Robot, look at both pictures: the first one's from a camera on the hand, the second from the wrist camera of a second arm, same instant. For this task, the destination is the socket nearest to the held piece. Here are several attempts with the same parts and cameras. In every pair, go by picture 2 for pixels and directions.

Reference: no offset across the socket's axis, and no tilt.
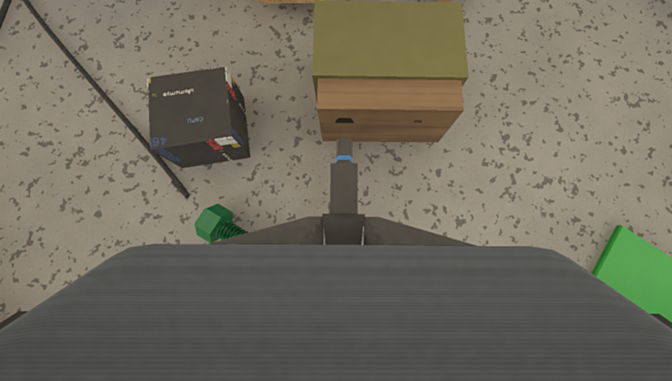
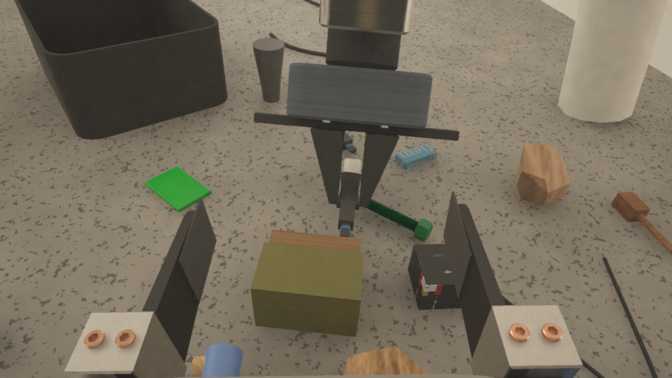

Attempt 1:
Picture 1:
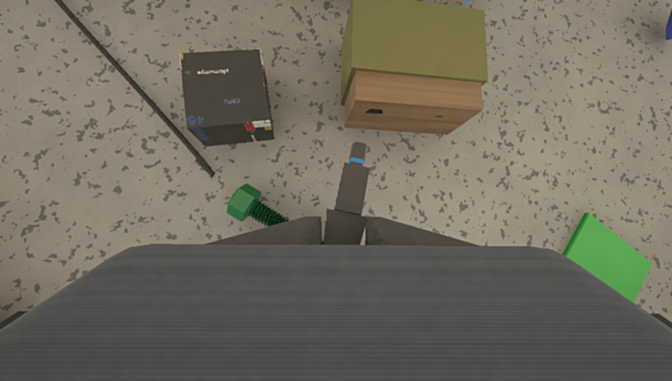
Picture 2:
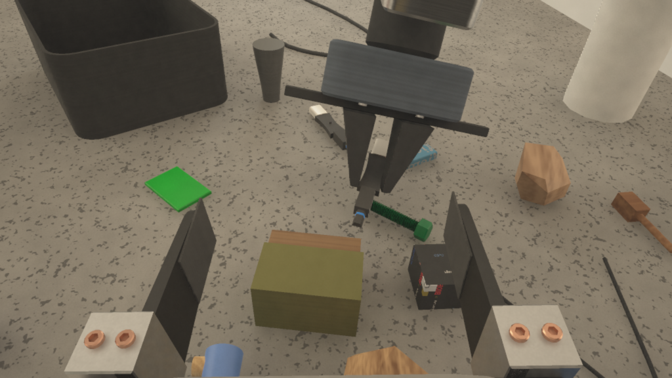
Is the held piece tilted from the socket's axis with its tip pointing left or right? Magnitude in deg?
left, 11°
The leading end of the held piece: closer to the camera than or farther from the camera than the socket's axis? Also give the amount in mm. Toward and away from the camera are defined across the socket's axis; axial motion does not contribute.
closer, 4.0 mm
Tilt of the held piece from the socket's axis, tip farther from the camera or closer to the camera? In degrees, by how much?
farther, 9°
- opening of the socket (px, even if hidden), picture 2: [343, 247]
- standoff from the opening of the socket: 15.3 mm

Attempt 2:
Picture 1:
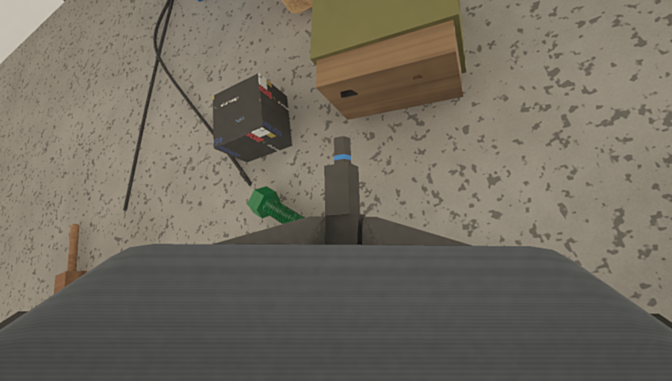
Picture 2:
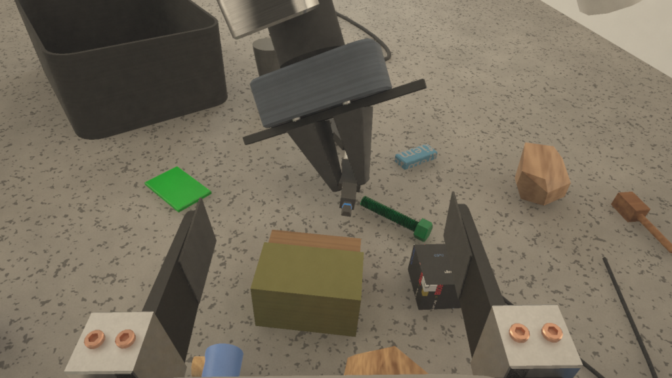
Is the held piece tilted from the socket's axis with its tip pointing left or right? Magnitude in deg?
0°
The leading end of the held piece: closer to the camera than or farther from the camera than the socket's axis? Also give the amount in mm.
closer, 6.3 mm
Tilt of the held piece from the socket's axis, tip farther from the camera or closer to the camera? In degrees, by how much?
closer, 5°
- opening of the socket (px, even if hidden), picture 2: [343, 247]
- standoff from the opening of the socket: 21.2 mm

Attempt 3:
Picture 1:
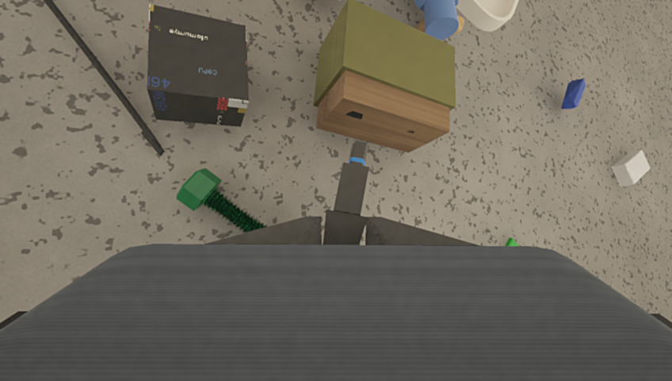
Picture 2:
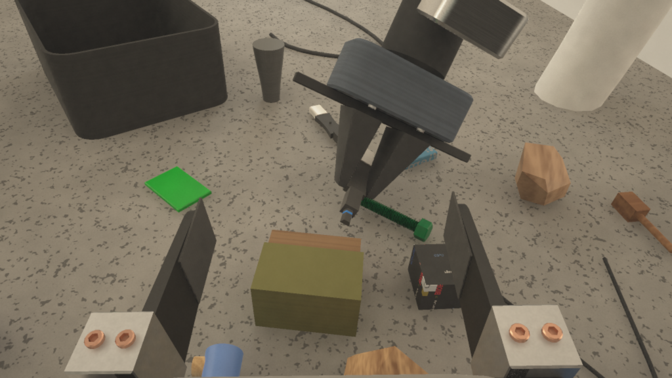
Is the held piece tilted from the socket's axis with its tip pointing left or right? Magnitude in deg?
left, 7°
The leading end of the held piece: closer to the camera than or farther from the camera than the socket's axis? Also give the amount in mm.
closer, 5.8 mm
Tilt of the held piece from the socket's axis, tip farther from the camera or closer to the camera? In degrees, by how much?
0°
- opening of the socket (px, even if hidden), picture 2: [343, 247]
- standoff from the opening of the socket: 14.4 mm

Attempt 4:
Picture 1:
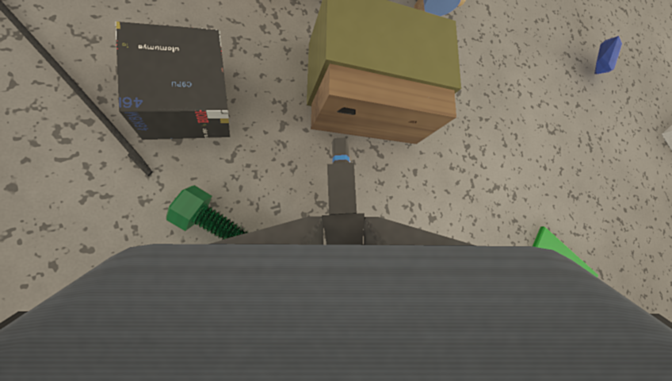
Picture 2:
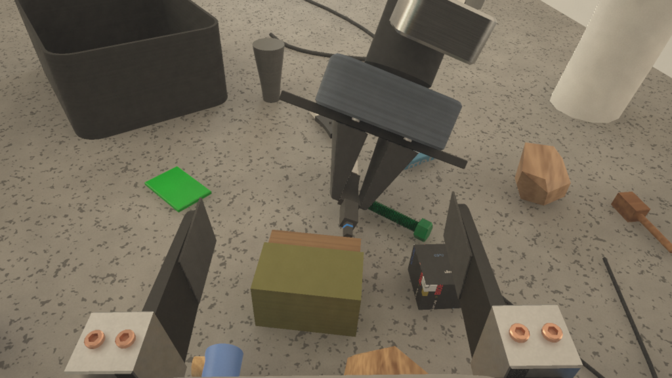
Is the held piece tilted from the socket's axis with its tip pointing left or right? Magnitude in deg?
right, 3°
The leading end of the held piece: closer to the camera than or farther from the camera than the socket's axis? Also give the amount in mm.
farther, 1.7 mm
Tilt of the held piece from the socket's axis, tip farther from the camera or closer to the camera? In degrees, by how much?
0°
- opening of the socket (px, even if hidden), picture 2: [343, 247]
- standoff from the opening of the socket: 10.7 mm

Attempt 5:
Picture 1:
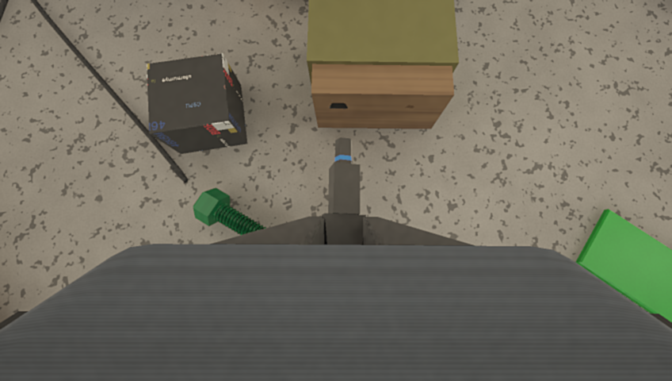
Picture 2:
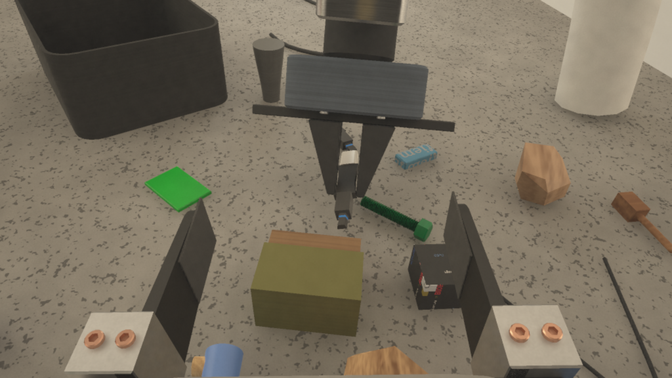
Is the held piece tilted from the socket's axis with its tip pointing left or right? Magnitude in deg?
0°
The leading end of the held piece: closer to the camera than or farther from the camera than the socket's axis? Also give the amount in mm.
closer, 1.9 mm
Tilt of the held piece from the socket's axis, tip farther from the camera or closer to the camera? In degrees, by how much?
0°
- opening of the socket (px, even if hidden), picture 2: [343, 247]
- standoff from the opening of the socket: 14.3 mm
